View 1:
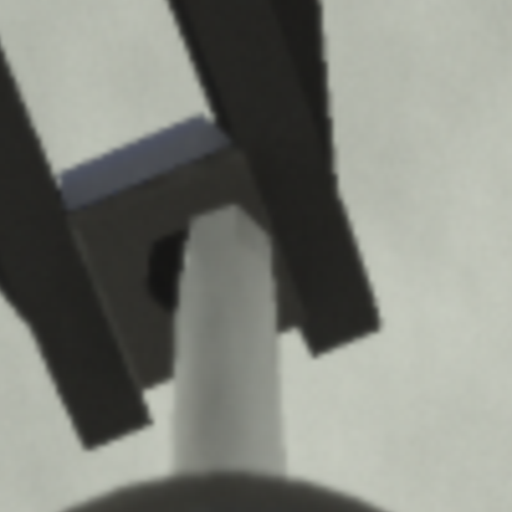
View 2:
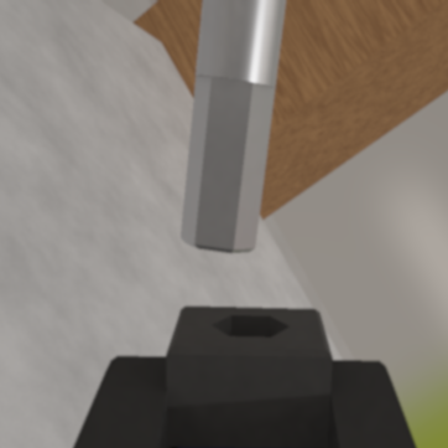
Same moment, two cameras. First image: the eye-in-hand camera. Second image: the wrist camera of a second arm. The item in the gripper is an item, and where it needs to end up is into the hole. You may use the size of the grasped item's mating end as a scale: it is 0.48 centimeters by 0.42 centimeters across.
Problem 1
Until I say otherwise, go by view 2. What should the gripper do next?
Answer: Swing the item's back end 6 deg to the left and 4 deg nearer to the camera, pivoting on its leading end. Turn it 4 deg anticlockwise, as seen from its back end. Shift the item 2.2 mm to the right and 1.1 mm further from the camera. Then push it straight in.
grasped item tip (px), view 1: (226, 249)
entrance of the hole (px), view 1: (190, 275)
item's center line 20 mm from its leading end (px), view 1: (227, 338)
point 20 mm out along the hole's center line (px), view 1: (213, 316)
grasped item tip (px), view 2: (217, 247)
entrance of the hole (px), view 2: (250, 325)
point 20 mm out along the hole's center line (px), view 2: (256, 0)
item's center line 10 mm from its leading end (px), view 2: (235, 82)
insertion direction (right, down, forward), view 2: [-0.04, 0.94, 0.35]
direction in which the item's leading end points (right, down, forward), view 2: [-0.14, 0.95, 0.26]
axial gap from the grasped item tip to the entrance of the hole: 5.5 mm
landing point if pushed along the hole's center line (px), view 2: (217, 330)
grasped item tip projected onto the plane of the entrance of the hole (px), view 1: (219, 239)
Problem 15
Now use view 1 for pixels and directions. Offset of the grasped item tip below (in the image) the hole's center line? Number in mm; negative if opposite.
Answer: -1.8
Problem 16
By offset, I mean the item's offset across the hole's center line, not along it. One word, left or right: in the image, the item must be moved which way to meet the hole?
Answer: left
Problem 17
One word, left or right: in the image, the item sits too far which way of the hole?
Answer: right
